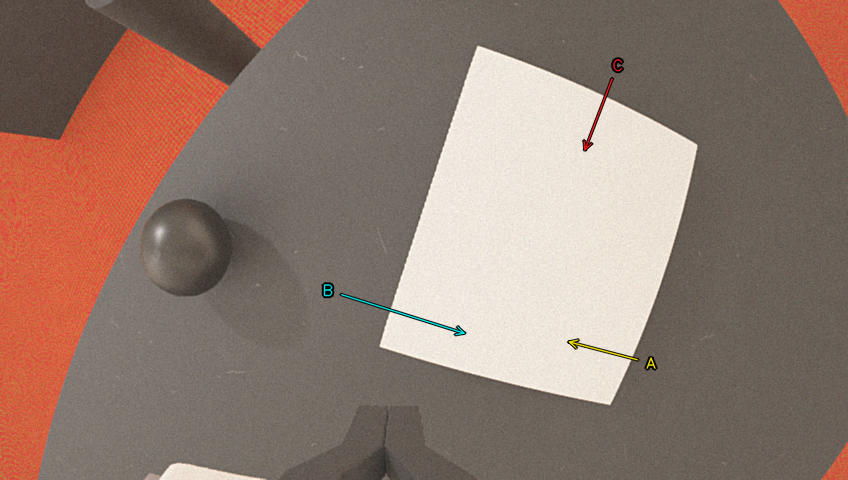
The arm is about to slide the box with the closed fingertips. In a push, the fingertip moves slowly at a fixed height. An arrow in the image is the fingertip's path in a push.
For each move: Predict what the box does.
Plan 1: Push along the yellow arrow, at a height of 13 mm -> It slides, and turns clockwise by about 15° (seen from above).
